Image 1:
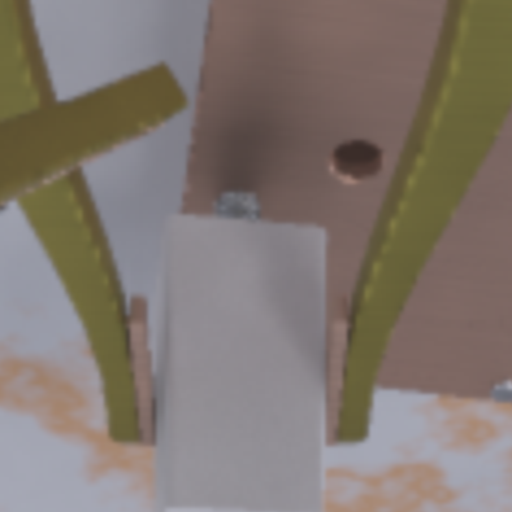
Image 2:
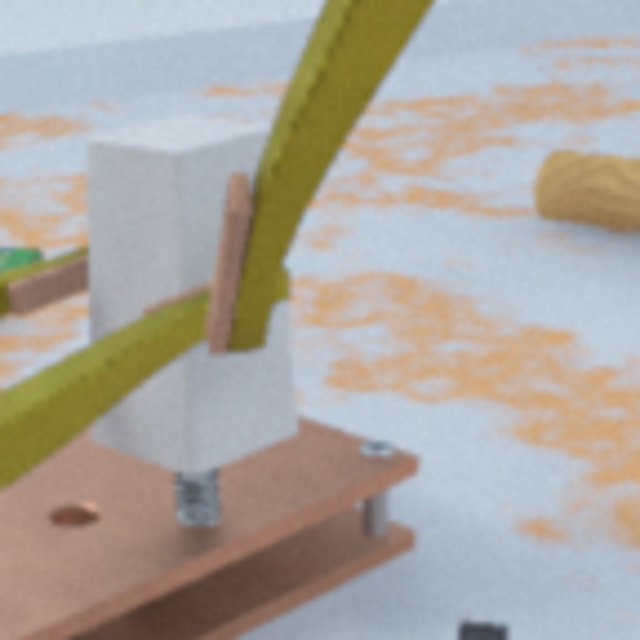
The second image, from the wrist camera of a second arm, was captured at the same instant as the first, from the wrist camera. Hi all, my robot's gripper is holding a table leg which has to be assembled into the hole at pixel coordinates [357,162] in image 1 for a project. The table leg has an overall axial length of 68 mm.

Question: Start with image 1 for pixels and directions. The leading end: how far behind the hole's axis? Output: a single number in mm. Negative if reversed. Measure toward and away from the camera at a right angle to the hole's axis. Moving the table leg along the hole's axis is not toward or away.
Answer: 10
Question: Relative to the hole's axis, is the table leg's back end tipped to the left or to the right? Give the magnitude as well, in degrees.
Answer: right, 2°
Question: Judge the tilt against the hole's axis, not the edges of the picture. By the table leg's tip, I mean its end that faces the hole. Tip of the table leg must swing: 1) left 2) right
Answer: 2
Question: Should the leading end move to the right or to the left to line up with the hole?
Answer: right
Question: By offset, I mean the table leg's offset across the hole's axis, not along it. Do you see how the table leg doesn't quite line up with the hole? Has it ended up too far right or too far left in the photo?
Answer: It's ended up too far left.
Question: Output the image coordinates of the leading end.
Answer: [236, 205]
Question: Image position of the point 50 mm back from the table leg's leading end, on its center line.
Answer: [236, 445]
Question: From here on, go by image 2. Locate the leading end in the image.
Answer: [198, 518]
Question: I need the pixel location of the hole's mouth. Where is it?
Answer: [75, 515]
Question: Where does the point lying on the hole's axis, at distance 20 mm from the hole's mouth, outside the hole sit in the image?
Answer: [69, 412]
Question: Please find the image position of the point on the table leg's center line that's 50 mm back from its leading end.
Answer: [184, 242]
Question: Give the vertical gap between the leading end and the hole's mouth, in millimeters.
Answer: 1 mm
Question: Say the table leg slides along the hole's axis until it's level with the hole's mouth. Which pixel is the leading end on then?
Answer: [198, 524]
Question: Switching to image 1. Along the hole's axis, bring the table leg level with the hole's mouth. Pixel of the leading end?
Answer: [237, 200]
